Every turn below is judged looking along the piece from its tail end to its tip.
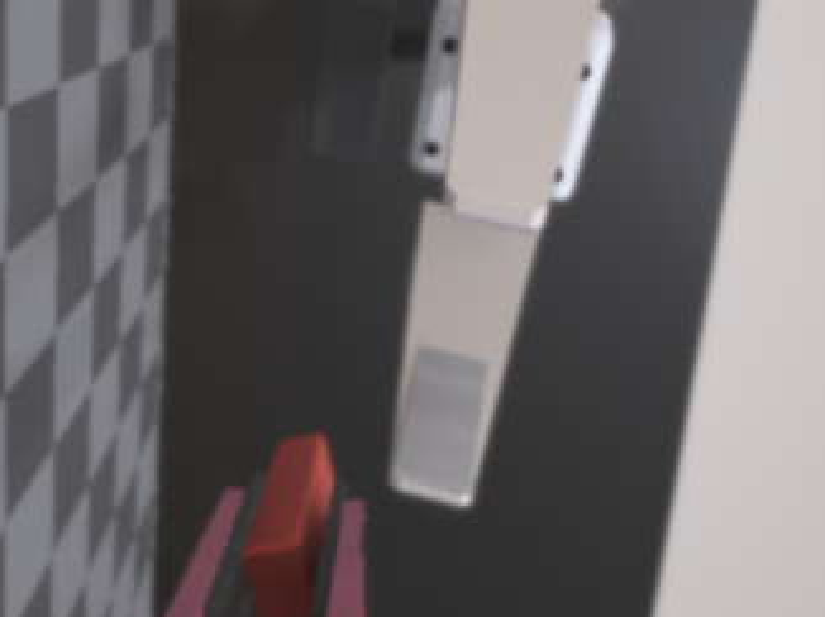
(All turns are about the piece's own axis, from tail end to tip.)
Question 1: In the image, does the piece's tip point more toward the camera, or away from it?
away
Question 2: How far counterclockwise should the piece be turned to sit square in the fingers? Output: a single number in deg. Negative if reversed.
-17
